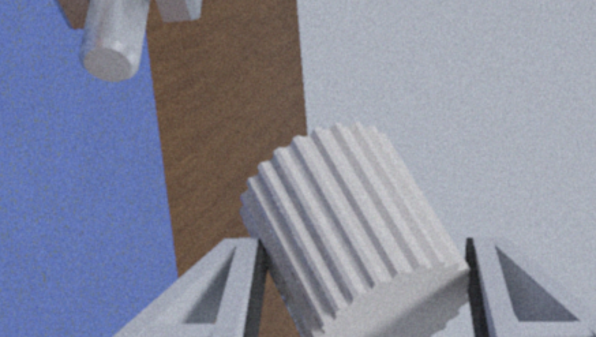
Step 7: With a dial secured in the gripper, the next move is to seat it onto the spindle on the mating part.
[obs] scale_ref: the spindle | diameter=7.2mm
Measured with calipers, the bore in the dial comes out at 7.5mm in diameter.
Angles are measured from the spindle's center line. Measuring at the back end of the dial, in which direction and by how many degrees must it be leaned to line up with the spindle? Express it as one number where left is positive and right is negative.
+25.2°

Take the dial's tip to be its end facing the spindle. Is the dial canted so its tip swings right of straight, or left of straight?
Left

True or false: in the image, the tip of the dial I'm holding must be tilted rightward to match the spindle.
True

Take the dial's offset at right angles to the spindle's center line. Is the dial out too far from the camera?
No

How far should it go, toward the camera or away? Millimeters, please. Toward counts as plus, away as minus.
-7.3 mm

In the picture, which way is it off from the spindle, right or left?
right

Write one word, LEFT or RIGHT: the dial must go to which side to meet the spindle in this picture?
LEFT

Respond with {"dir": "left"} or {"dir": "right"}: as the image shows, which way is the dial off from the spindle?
{"dir": "right"}
